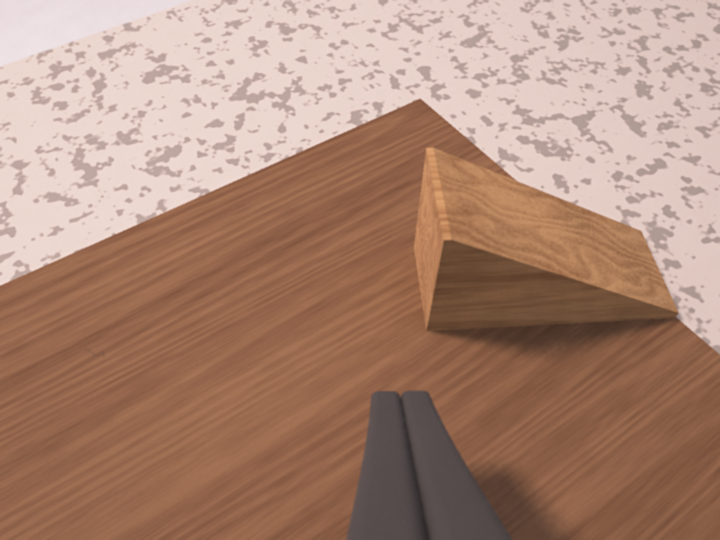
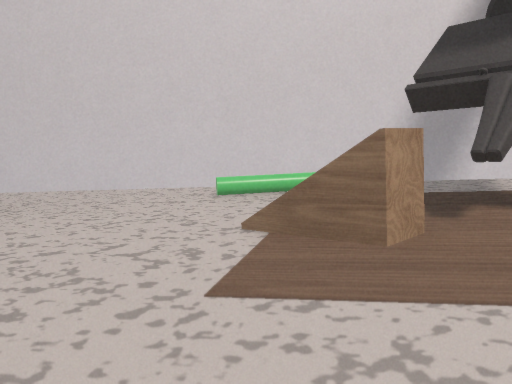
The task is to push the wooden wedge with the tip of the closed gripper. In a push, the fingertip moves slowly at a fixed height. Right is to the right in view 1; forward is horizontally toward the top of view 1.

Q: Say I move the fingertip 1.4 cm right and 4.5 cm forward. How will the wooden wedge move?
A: It slides, and turns clockwise by about 10° (seen from above).

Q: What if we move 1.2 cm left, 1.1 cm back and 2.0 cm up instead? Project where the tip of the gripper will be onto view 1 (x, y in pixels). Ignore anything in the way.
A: (344, 416)
